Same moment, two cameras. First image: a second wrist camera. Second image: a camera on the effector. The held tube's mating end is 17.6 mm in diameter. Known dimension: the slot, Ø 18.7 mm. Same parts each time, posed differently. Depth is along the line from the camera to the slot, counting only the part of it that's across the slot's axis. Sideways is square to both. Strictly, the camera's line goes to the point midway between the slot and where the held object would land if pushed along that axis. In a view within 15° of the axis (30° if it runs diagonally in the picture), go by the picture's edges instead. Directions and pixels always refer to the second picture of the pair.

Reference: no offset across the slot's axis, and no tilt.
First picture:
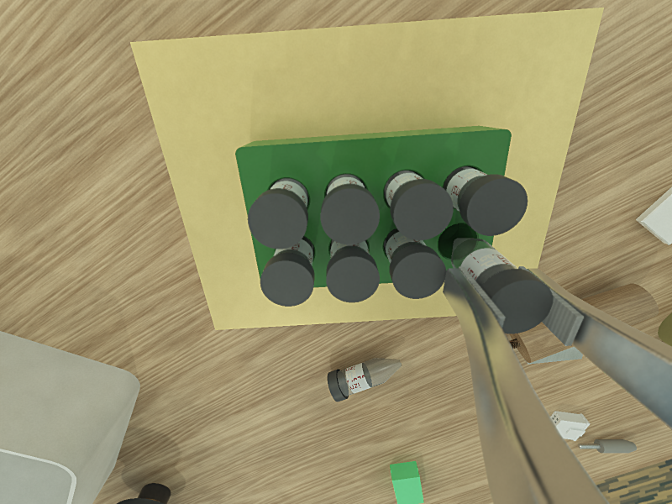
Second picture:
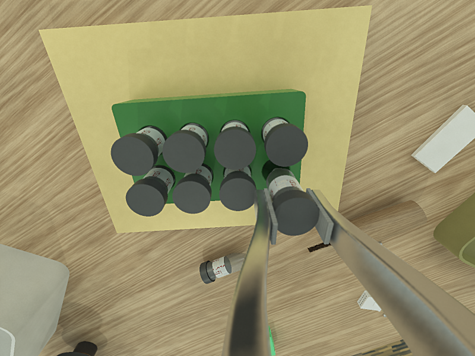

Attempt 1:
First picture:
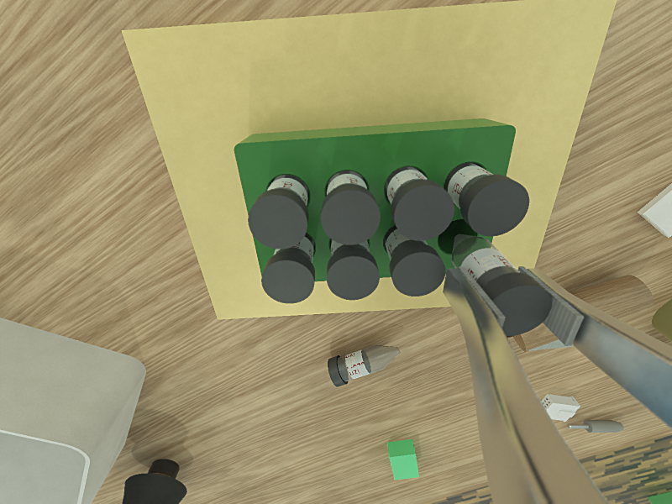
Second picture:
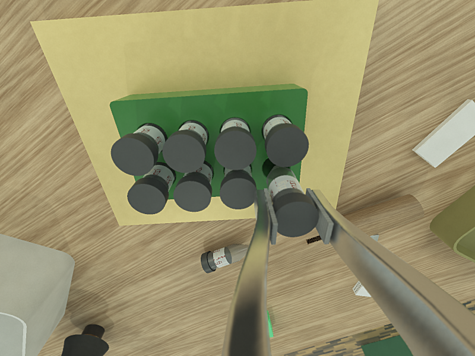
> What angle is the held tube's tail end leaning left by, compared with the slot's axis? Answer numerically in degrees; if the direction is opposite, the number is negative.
0
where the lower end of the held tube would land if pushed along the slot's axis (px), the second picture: (276, 167)
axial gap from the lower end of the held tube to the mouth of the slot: 1 mm

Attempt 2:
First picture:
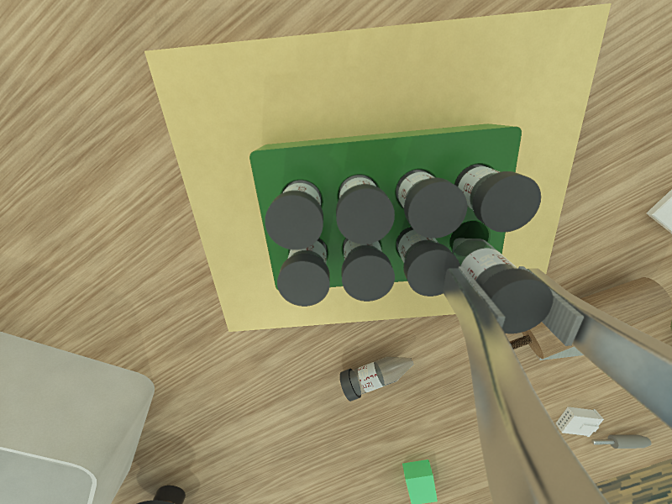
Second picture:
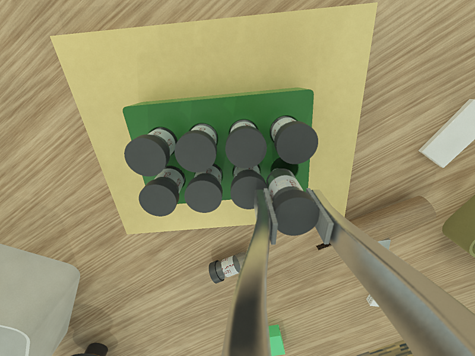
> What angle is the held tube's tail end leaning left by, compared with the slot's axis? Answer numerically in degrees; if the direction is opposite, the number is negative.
0
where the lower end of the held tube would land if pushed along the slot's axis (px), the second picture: (275, 170)
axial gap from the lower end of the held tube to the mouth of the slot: 2 mm

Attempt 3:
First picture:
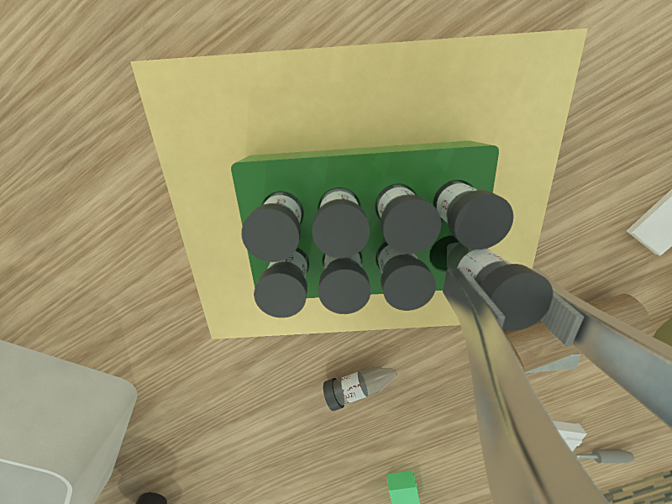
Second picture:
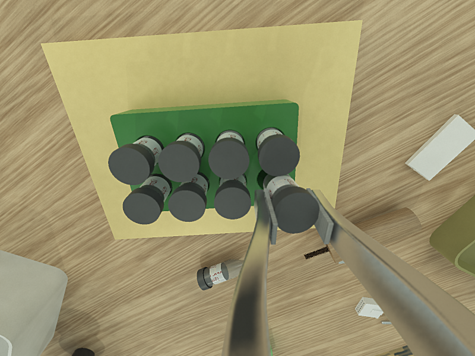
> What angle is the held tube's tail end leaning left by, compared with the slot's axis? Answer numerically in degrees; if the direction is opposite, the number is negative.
-5
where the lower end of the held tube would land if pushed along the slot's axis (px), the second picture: (271, 174)
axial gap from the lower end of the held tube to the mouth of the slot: 0 mm
